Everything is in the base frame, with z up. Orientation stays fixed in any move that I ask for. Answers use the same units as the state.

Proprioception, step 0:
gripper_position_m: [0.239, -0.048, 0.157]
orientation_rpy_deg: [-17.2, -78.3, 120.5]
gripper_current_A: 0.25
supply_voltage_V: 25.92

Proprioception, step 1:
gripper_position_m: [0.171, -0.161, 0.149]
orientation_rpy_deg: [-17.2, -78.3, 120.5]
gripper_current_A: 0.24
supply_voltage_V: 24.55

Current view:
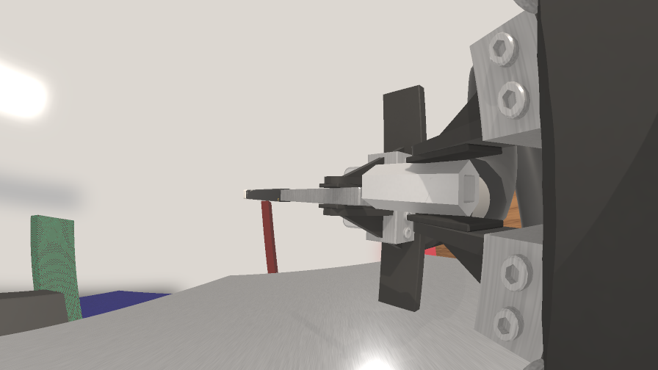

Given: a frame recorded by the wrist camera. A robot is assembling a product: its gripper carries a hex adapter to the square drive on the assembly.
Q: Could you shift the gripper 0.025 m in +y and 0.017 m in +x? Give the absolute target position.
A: [0.188, -0.136, 0.149]
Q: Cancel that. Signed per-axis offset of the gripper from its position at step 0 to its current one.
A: [-0.068, -0.113, -0.008]
